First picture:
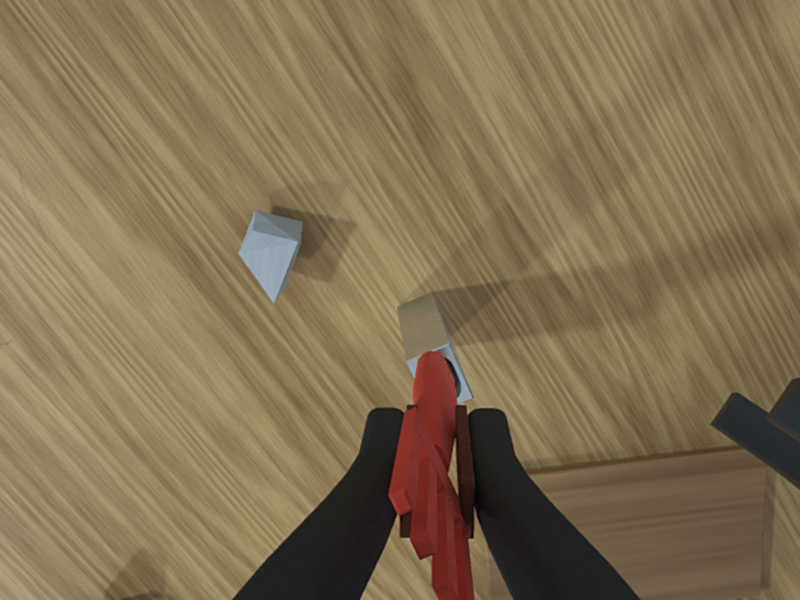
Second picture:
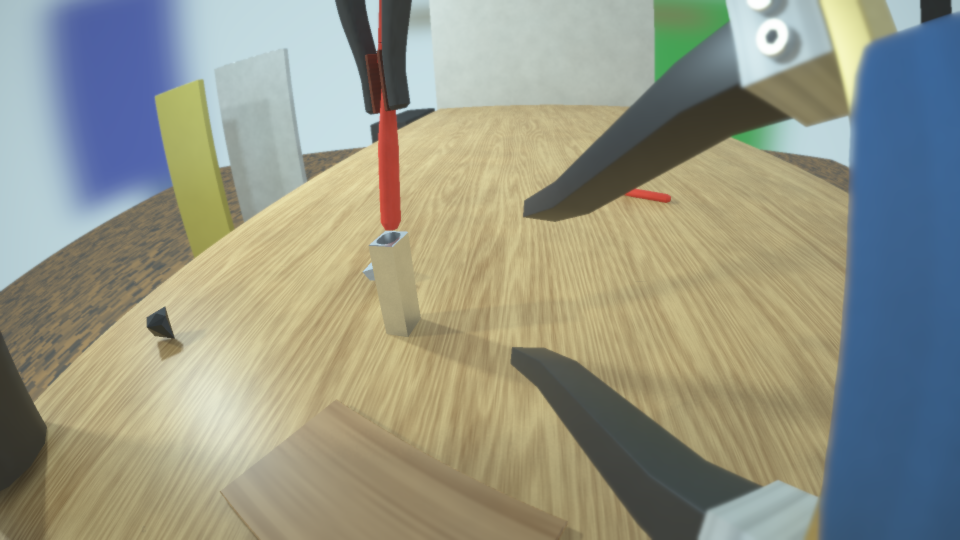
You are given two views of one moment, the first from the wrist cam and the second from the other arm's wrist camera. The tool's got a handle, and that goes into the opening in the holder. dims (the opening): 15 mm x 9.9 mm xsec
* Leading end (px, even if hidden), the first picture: [435, 371]
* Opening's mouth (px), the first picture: [440, 380]
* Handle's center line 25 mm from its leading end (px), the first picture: [435, 390]
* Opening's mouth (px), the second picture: [388, 238]
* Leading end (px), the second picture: [391, 229]
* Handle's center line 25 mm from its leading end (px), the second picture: [389, 178]
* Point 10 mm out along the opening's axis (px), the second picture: [385, 218]
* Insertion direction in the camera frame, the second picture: [0.06, 0.88, 0.46]
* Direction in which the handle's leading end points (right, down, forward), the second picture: [0.01, 0.97, 0.25]
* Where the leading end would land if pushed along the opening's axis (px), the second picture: [392, 234]
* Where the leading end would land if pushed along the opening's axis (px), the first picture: [434, 367]
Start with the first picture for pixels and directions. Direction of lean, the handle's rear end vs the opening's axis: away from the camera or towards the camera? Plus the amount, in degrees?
13 degrees towards
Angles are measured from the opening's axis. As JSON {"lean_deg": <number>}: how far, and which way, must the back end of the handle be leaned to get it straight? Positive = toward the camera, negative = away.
{"lean_deg": -13}
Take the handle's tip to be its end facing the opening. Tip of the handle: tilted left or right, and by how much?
Right by 3°
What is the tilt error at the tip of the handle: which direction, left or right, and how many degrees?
Right, 3°
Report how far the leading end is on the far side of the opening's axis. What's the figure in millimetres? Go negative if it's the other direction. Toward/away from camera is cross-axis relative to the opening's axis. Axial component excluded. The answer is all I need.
-4.1
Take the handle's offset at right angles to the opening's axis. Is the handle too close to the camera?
Yes.
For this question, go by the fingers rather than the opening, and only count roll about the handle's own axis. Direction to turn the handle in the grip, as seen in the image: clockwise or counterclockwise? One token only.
clockwise
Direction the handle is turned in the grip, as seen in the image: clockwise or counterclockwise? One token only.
counterclockwise
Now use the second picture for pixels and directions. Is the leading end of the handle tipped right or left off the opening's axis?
Left
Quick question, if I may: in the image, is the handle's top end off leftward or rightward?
It is off 6° rightward.
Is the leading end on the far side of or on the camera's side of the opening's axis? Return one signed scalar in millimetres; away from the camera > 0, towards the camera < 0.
+3.6
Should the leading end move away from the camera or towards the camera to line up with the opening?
Towards
